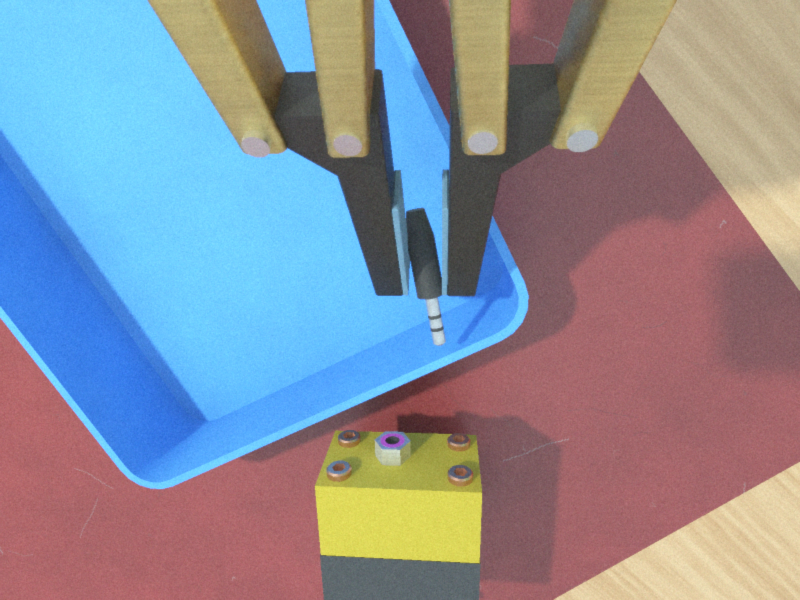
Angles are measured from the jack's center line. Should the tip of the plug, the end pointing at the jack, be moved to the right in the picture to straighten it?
No
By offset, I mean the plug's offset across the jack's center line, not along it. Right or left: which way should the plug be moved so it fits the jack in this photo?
left
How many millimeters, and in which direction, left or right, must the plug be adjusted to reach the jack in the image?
13.4 mm, left
